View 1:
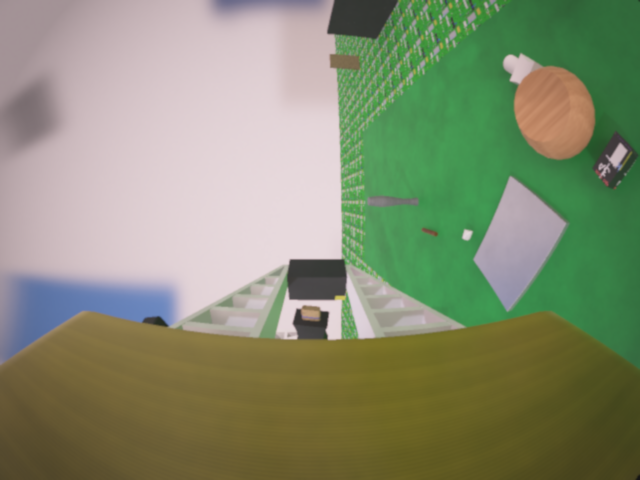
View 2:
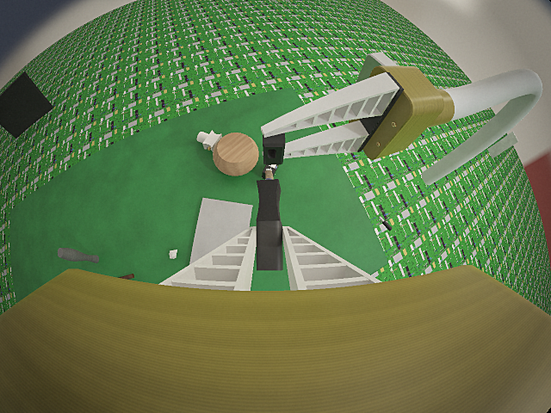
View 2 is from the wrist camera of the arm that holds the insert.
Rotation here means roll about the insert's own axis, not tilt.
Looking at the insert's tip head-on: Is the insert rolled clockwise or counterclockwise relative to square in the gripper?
clockwise
